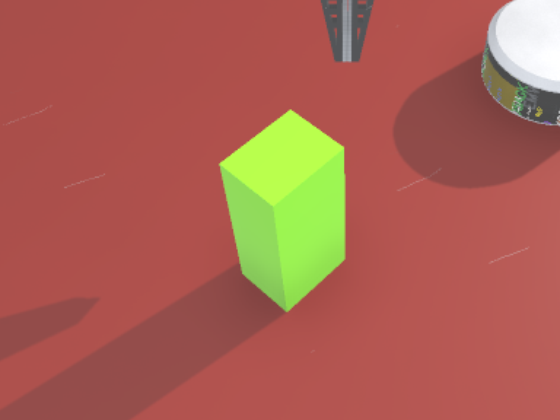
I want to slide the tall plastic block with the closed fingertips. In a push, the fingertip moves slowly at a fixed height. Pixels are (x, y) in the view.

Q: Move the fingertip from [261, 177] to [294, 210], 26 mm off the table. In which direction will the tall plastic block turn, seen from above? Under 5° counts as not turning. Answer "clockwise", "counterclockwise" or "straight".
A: clockwise
